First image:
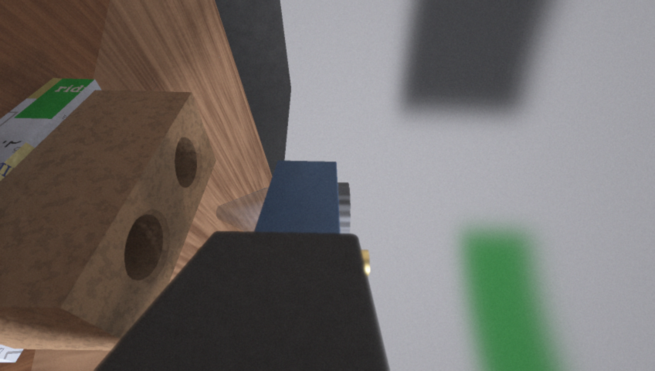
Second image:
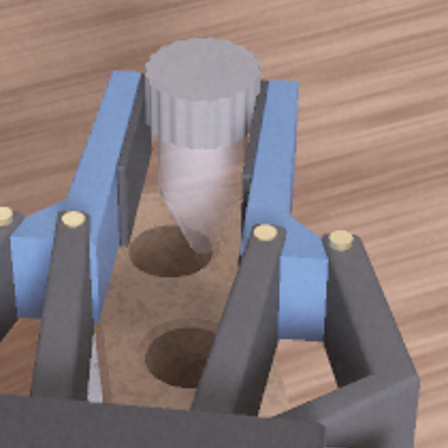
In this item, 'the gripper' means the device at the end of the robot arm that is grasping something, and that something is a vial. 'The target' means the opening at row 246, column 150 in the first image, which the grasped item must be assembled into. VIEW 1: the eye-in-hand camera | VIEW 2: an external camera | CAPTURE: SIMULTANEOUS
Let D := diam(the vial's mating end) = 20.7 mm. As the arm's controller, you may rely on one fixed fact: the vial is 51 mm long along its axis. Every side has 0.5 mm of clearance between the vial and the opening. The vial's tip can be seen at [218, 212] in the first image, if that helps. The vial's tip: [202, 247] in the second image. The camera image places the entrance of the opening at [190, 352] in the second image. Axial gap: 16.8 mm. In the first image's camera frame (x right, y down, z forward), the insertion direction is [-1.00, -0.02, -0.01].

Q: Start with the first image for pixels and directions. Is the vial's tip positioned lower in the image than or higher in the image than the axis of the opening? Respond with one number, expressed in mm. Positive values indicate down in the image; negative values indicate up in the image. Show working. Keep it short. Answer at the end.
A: Tip at [218, 212], opening at [150, 246]
Gap along the axis ≈ 16.8 mm
Pushed straight in, it lands at [175, 211]
Its miss has a component of 35.6 px up in the image
Scale that way ≈ 2.77 px/mm
Offset = 35.6 / 2.77 = 12.9 mm
=> -12.9

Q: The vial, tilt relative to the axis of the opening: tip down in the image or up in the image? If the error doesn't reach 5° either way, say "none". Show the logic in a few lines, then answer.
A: Tip at [218, 212]
50 mm back along its center line: [344, 215]
If it were straight, that would be at [344, 215]
The difference has a component of 0.0 px down in the image
At about 2.53 px/mm, that's 0.0 / 2.53 = 0.0 mm
Its back end leans asin(0.0 / 50) = 0° that way
=> none

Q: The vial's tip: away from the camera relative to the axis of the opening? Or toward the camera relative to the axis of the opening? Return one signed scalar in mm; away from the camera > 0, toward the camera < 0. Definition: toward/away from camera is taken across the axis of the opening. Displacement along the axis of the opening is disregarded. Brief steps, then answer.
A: The first image: tip at [218, 212], opening at [150, 246]
The second image: tip at [202, 247], opening at [190, 352]
Let g be the gap along the axis, d the offset away from the first image's camera, and s the offset downward in the first image
s ≈ -12.8 mm
In the first image it looks 21.5 mm out along the axis: 0.86 g + 0.5 d + 0.03 s = 21.5
In the second image it looks 3.1 mm across the axis (right is positive): 0.77 d + 0.64 s = 3.1
Solving: g = 16.9 mm, d = 14.7 mm
=> +14.7
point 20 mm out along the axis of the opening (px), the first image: [209, 247]
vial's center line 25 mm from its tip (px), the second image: [202, 163]
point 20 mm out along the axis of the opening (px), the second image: [189, 288]
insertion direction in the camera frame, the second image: [0.05, 0.75, 0.66]
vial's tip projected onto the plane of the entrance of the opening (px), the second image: [202, 300]

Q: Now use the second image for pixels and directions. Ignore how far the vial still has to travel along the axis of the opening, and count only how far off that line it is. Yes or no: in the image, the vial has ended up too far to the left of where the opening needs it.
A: No
